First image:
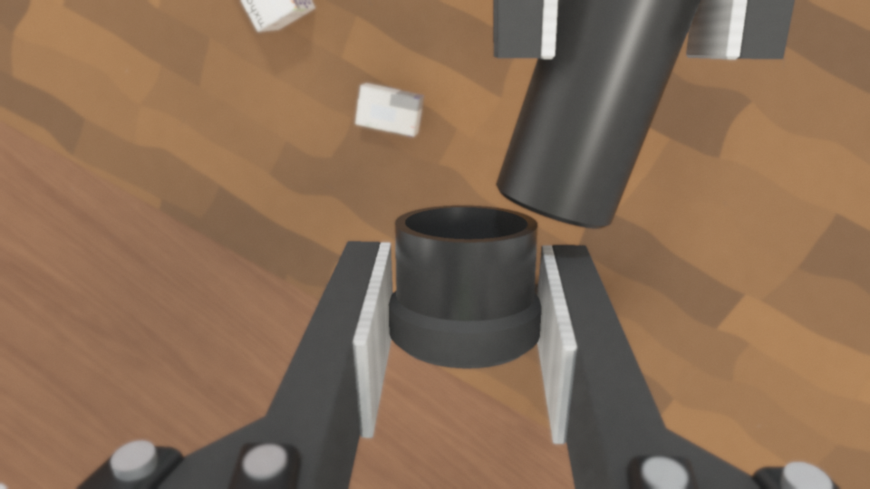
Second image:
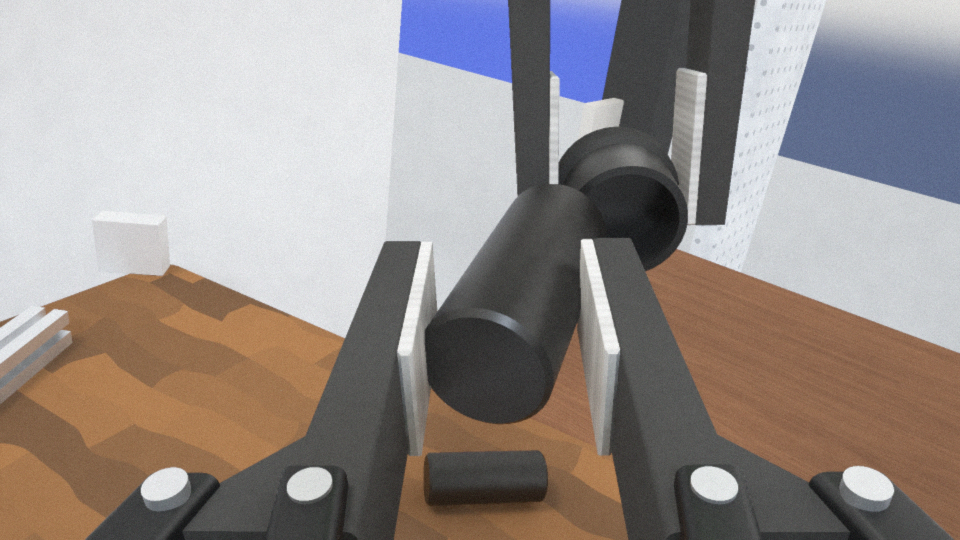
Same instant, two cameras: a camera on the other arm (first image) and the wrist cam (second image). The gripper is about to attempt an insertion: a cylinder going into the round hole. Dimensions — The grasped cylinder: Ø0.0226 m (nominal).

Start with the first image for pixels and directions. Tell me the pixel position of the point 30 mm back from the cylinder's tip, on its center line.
(609, 47)
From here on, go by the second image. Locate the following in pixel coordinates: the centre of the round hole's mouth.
(626, 223)
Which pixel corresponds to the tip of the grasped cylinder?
(555, 229)
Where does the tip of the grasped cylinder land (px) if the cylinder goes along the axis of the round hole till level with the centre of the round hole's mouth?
(554, 223)
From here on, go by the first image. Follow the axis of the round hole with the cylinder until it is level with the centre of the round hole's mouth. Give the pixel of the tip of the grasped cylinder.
(550, 223)
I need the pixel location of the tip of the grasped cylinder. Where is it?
(551, 207)
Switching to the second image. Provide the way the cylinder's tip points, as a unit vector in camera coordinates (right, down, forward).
[0.31, -0.47, 0.82]
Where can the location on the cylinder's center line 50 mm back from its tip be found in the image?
(487, 362)
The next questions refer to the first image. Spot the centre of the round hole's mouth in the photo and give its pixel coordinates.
(466, 221)
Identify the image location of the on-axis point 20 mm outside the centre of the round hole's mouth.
(467, 115)
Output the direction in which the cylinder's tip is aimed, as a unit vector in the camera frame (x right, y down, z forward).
[-0.29, 0.91, 0.29]
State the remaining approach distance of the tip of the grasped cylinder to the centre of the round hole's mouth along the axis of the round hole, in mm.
3.1 mm
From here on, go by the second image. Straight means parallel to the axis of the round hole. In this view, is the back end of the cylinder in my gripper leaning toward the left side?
Yes
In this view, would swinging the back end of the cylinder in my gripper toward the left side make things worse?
Yes
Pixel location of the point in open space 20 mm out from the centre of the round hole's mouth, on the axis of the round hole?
(642, 266)
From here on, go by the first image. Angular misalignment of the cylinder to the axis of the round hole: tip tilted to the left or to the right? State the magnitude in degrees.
Left, 16 degrees
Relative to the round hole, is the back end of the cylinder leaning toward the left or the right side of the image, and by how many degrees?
Toward the right side, 16 degrees
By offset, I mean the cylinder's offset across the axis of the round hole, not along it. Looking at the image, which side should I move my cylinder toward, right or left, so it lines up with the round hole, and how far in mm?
Left, 15.9 mm
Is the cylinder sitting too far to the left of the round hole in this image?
No
